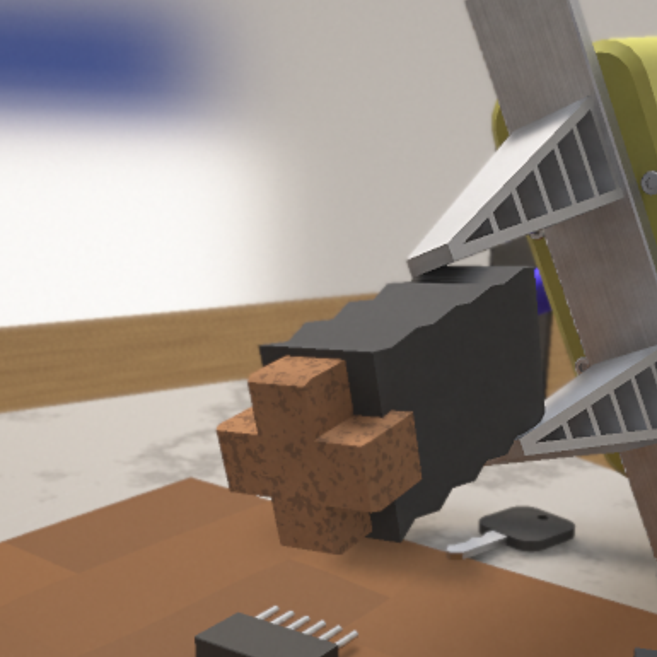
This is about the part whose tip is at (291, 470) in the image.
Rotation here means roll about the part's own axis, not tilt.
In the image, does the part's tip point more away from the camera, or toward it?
Toward
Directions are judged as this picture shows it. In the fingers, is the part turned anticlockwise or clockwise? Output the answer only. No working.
Clockwise
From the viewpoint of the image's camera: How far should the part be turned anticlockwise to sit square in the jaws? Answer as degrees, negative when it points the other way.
19
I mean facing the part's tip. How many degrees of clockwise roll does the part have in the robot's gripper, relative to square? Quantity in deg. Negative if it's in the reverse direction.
19
